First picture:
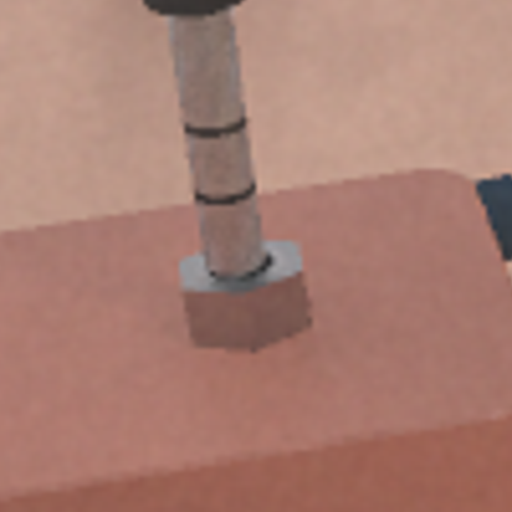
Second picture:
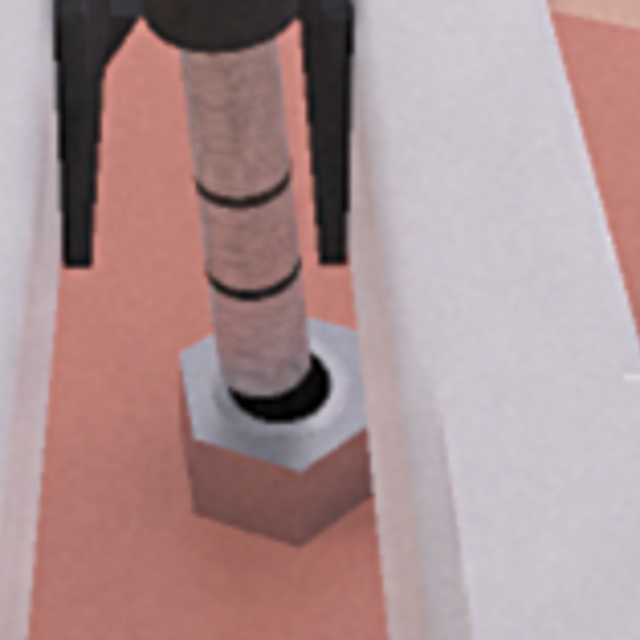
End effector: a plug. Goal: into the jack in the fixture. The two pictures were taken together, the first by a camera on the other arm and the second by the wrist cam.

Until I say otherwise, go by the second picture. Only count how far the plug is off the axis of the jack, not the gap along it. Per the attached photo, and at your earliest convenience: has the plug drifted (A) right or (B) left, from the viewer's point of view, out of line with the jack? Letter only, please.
B
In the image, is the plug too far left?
Yes
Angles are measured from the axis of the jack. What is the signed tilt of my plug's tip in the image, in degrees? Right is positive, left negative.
5°
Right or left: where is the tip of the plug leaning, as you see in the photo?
right
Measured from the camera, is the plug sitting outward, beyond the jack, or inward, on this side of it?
Outward
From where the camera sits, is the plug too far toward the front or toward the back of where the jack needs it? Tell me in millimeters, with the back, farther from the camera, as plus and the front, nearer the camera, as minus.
+1 mm
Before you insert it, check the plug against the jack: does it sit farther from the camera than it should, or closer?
Farther
